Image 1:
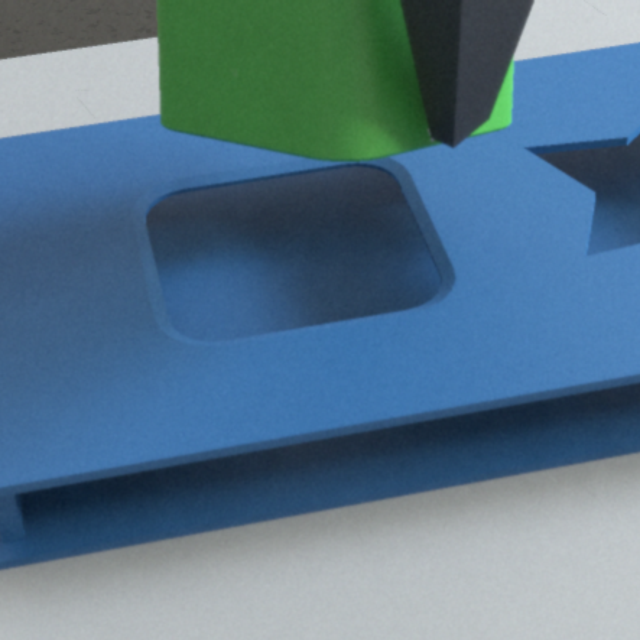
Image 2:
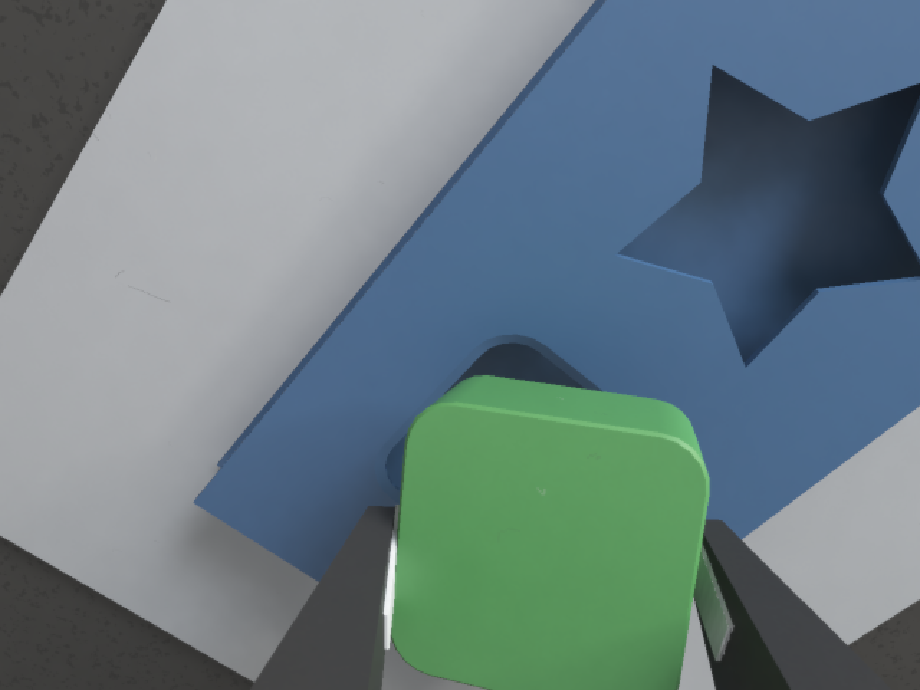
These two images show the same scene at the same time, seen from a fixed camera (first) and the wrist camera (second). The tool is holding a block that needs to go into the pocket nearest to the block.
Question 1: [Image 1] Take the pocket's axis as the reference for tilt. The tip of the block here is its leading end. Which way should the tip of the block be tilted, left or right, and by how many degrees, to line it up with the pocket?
Right, 4 degrees
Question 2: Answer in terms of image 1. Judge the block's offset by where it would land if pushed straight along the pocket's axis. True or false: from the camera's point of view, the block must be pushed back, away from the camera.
False
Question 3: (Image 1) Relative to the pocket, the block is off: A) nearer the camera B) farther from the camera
B
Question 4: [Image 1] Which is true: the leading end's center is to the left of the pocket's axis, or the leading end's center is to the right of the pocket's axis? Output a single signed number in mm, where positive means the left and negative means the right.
-8.3
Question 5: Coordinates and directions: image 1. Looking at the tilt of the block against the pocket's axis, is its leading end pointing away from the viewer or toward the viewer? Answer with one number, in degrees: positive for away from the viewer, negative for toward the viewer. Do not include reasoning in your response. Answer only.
-20
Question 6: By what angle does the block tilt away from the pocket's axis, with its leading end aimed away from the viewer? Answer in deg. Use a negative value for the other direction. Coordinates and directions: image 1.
-20
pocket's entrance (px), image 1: (288, 242)
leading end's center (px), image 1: (336, 125)
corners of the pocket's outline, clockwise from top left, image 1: (138, 191), (387, 152), (453, 298), (174, 345)
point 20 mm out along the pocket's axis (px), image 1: (279, 129)
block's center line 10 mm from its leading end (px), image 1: (336, 56)
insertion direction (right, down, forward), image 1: [0.04, 0.75, 0.66]
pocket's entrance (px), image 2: (518, 466)
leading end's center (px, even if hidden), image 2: (555, 506)
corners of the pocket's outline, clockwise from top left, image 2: (507, 329), (673, 459), (527, 582), (369, 473)
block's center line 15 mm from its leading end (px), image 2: (544, 542)
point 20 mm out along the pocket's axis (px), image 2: (519, 536)
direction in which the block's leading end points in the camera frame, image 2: [0.23, -0.13, 0.96]
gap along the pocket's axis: 19.7 mm
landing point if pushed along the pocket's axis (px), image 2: (549, 440)
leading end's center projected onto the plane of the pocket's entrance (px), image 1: (342, 235)
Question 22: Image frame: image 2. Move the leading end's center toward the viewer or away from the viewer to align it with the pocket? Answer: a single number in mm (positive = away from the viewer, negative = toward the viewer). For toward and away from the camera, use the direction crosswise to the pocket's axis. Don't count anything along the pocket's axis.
5.6
